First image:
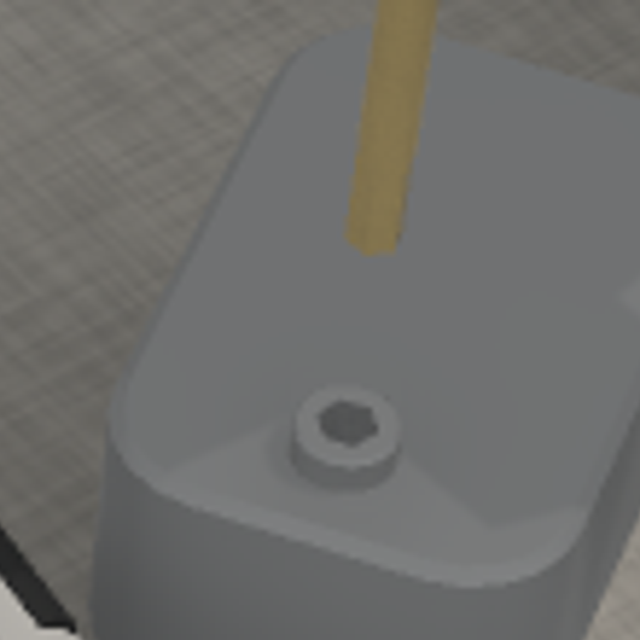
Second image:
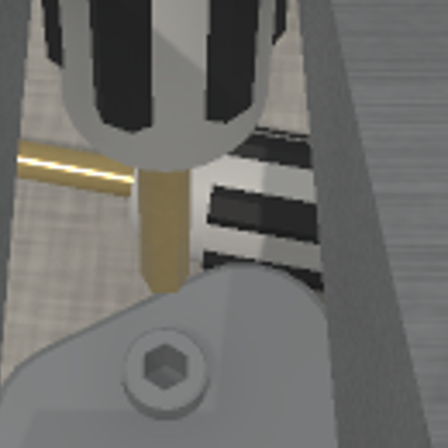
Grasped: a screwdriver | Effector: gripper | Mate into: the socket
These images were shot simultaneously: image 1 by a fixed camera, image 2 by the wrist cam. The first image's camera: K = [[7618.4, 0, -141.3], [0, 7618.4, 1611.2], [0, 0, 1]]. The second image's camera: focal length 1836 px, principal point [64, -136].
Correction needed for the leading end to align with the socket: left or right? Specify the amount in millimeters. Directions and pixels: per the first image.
0.0 mm

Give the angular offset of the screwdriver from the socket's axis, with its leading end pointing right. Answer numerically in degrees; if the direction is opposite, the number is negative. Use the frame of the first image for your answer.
0

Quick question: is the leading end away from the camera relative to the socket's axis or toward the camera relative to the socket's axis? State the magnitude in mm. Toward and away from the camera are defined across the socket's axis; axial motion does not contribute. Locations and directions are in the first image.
Toward, 0.2 mm

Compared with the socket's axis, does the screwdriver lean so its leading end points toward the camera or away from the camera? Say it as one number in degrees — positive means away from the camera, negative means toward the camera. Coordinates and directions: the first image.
0
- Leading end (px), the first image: [373, 238]
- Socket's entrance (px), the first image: [347, 422]
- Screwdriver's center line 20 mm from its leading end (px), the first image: [400, 53]
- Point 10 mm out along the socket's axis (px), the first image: [359, 336]
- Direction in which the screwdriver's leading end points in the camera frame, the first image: [-0.05, 0.57, 0.82]
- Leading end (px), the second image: [164, 274]
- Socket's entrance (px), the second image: [165, 366]
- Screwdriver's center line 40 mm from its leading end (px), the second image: [164, 52]
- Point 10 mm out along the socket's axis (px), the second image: [165, 326]
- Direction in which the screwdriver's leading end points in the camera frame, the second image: [0.04, 0.62, 0.78]
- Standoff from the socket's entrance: 21.3 mm
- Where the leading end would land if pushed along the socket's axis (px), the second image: [164, 365]
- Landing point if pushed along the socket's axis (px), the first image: [346, 424]
